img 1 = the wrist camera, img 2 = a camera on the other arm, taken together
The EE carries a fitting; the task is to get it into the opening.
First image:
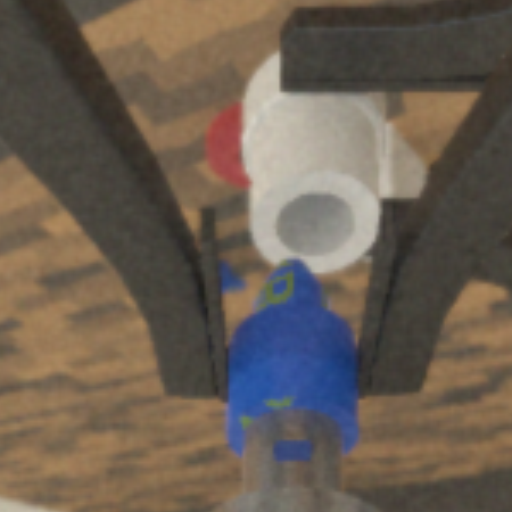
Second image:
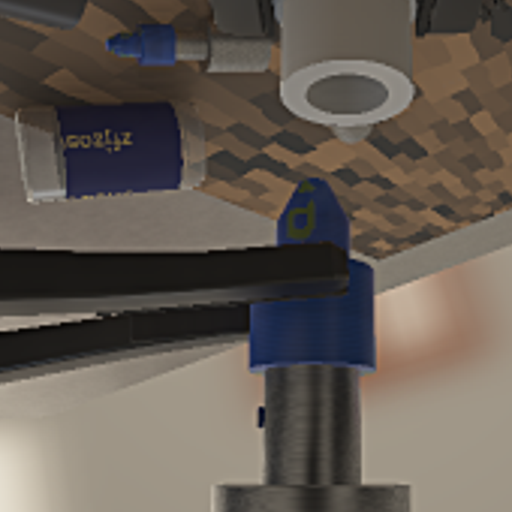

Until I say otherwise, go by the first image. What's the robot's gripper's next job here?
Move the fitting 3.6 mm right and 5.0 mm away from the camera. Then guide it straight in.

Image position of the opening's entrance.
x=315, y=225

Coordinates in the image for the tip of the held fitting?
x=291, y=269

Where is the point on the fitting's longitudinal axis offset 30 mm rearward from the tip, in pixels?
x=292, y=451

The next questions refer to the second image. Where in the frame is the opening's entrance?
x=346, y=95

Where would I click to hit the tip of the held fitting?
x=313, y=183

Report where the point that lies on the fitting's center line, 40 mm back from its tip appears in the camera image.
x=311, y=464

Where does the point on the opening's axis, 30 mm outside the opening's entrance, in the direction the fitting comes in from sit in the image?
x=348, y=290

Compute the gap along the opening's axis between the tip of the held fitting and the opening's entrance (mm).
12.7 mm

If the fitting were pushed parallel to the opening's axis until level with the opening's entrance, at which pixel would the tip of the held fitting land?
x=314, y=107

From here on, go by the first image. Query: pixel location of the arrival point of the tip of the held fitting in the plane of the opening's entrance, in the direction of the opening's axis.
x=291, y=200

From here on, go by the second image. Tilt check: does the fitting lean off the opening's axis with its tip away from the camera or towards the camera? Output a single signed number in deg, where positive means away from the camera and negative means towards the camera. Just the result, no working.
0.0

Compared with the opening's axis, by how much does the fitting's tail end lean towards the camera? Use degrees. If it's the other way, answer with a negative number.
0.0

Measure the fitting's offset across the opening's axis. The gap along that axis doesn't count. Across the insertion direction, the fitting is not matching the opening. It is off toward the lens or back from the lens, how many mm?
Back from the lens, 3.7 mm.

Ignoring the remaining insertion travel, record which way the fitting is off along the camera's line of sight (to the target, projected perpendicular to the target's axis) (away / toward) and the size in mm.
Away, 3.7 mm
